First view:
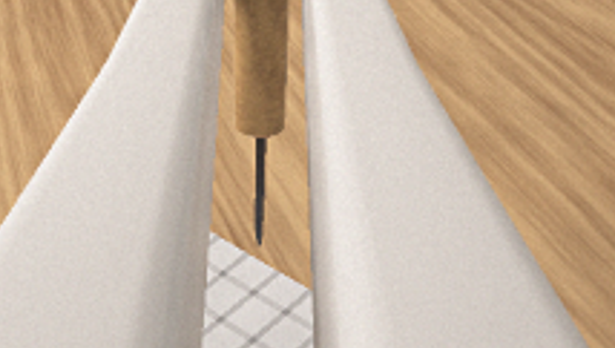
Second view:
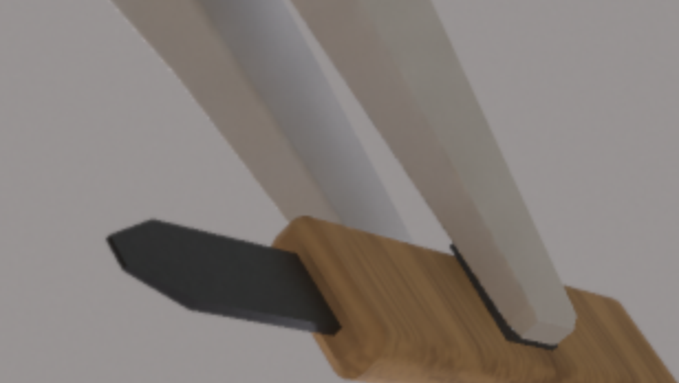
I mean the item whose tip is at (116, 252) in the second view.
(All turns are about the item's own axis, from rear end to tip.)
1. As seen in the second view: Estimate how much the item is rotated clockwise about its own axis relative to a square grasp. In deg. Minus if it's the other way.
-2

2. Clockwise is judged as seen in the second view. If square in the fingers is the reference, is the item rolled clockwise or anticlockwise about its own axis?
Anticlockwise

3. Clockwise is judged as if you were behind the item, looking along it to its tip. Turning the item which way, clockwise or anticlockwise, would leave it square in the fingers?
Anticlockwise

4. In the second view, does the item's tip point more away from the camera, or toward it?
Toward

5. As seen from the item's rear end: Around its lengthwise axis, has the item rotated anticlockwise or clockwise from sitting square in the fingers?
Clockwise
